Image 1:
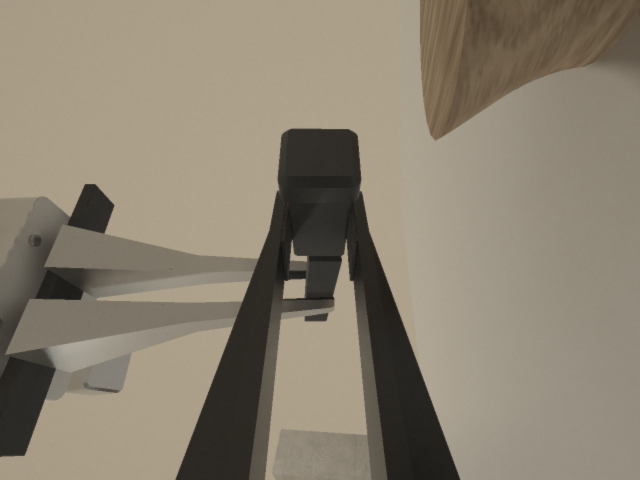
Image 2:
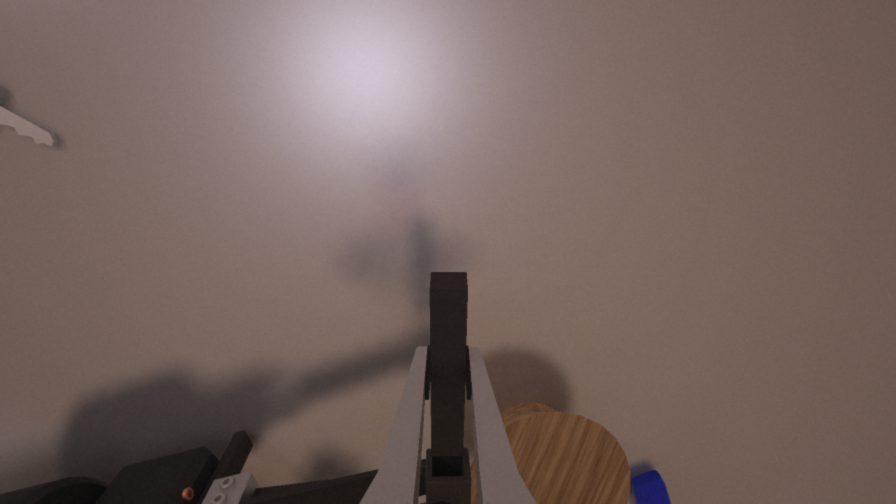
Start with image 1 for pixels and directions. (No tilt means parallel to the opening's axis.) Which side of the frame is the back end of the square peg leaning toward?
Left
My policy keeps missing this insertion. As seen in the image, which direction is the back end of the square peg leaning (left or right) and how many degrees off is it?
Left, 3.3 degrees
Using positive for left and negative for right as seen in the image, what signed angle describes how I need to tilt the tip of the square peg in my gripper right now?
3.3°
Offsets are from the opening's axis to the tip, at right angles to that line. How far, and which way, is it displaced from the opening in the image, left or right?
1.9 mm right
